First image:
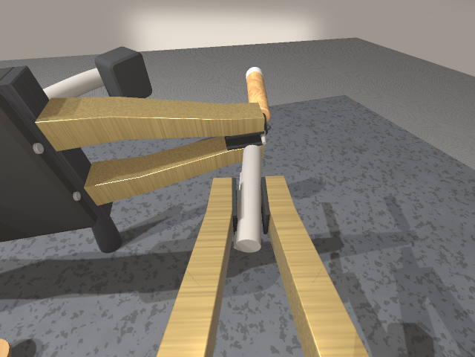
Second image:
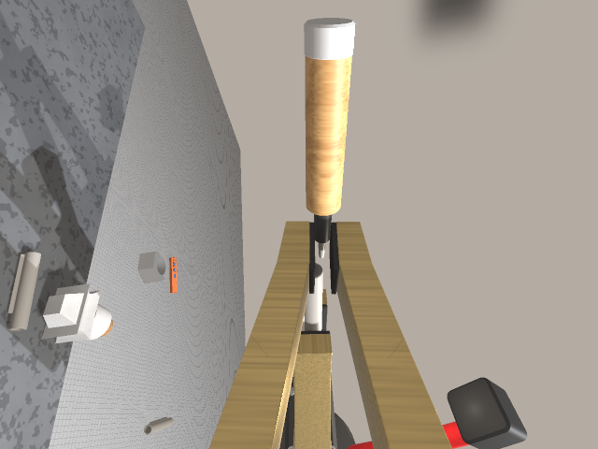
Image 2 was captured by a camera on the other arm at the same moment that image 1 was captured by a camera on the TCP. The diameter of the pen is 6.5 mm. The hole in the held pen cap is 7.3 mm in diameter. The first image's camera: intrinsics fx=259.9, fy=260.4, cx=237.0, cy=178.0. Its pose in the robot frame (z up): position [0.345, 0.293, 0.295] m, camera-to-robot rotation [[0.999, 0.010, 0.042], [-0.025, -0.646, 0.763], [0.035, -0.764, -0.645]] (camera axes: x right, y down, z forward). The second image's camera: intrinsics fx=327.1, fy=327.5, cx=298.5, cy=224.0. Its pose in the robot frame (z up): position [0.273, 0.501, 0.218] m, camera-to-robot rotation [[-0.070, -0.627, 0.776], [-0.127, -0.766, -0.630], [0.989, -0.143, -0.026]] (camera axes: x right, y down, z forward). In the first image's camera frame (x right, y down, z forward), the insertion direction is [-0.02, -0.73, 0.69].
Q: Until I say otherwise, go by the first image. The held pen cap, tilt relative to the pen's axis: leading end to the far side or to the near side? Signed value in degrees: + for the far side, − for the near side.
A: 0.8

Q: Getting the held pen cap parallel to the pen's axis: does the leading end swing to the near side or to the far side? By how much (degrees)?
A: Near side, 0.8 deg

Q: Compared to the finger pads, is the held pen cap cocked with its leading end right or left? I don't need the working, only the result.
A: Right

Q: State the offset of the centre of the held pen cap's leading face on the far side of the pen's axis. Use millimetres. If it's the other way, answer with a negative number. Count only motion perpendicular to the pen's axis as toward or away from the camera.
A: 3.9

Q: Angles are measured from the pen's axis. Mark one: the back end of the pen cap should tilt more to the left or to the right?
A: right

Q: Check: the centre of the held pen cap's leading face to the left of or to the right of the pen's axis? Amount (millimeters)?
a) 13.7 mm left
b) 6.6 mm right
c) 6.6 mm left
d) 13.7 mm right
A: c

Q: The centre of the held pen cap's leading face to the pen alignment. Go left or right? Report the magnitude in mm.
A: Right, 6.6 mm
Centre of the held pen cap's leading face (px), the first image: x=252, y=151
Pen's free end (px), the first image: x=264, y=143
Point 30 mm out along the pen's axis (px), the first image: x=270, y=186
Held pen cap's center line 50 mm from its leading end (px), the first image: x=248, y=232
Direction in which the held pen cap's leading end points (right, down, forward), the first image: [0.07, -0.72, 0.69]
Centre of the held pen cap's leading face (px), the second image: x=310, y=269
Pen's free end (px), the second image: x=321, y=256
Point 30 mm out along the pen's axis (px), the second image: x=319, y=304
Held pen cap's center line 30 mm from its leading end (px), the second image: x=310, y=322
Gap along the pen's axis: 1.0 mm
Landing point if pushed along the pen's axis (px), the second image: x=310, y=268
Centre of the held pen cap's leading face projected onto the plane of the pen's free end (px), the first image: x=252, y=150

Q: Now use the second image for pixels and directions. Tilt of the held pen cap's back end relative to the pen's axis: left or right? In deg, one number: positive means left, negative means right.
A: -0.5
